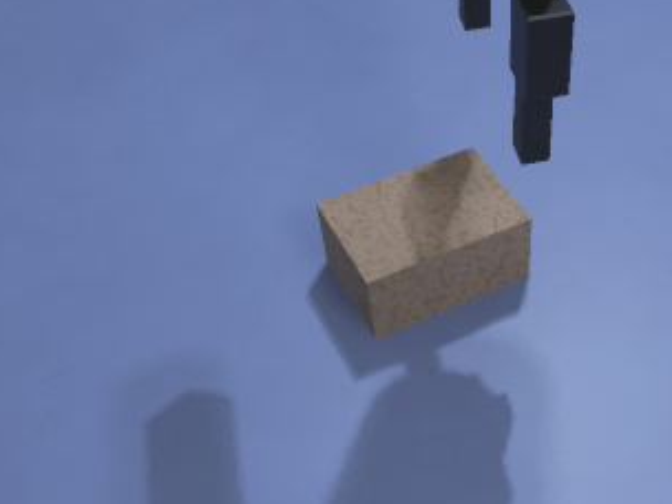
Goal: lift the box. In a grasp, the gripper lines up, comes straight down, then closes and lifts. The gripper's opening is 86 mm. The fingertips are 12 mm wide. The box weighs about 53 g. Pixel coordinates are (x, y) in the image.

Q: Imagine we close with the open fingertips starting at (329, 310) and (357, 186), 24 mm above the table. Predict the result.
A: It slips out as the fingers close.
